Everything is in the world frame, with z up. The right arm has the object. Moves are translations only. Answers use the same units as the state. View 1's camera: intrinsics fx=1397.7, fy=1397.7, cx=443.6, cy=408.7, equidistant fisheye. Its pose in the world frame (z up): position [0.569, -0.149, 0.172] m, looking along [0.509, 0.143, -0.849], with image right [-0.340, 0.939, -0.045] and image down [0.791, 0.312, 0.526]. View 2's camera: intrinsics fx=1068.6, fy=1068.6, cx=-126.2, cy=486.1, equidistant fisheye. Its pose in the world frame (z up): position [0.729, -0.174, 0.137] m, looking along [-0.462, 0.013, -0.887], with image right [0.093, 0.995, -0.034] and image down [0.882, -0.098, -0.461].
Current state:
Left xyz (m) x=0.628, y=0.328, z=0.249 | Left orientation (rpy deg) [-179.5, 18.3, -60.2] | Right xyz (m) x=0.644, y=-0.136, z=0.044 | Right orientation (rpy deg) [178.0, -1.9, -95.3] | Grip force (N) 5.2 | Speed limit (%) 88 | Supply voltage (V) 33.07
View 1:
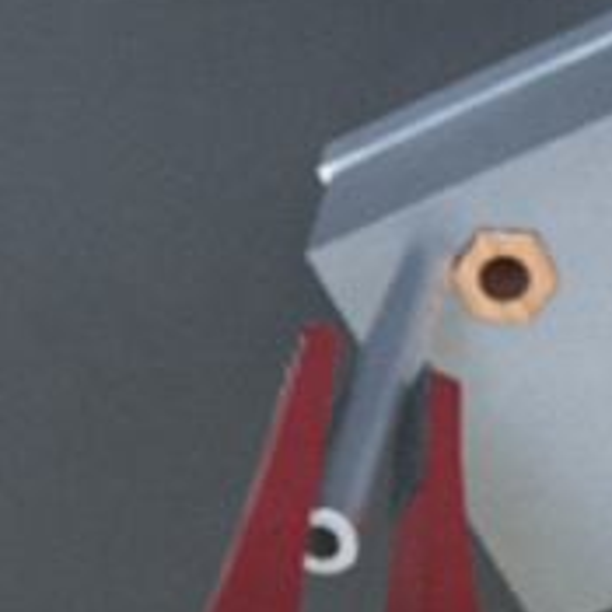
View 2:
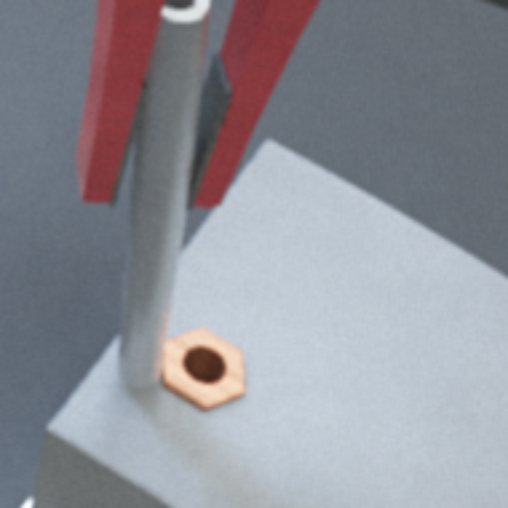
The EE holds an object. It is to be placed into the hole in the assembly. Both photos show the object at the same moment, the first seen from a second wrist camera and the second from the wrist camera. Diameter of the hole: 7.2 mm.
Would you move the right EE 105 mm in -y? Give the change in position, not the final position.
x=0.000, y=-0.105, z=0.000
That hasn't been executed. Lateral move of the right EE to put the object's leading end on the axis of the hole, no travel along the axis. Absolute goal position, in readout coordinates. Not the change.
x=0.644, y=-0.126, z=0.044
